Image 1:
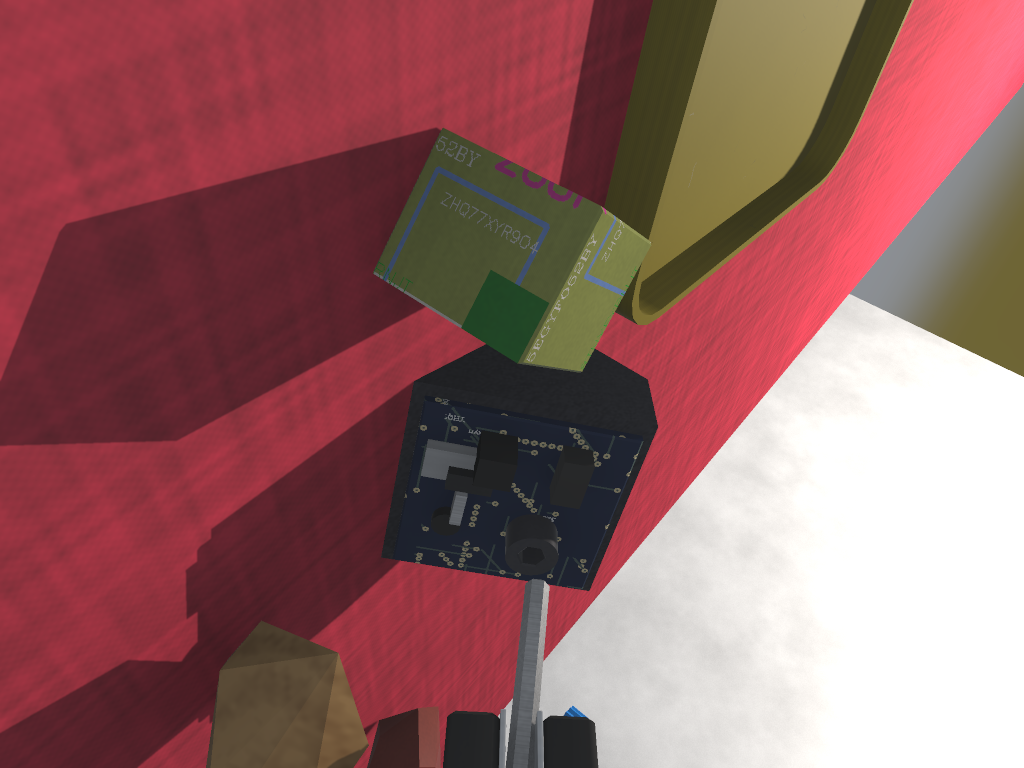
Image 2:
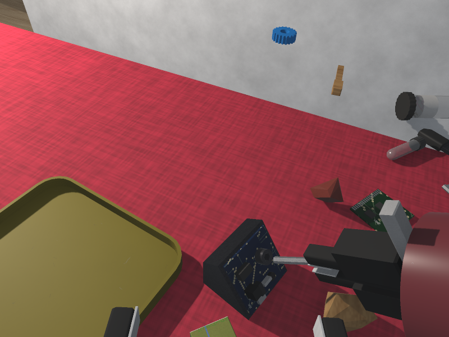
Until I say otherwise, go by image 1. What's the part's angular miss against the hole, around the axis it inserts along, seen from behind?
9 degrees counterclockwise
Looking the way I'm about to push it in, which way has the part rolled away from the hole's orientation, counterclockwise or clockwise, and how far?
Counterclockwise, 9°.
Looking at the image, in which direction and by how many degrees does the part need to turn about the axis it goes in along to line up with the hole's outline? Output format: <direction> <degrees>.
clockwise 9
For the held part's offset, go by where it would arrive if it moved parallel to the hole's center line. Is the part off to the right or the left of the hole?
It's off to the right.
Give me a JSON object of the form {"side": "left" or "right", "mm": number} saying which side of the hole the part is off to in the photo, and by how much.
{"side": "right", "mm": 1.0}
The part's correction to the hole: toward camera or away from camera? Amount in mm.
Away from camera, 1.2 mm.
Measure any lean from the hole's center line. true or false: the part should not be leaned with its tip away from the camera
false
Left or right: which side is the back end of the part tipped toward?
Left
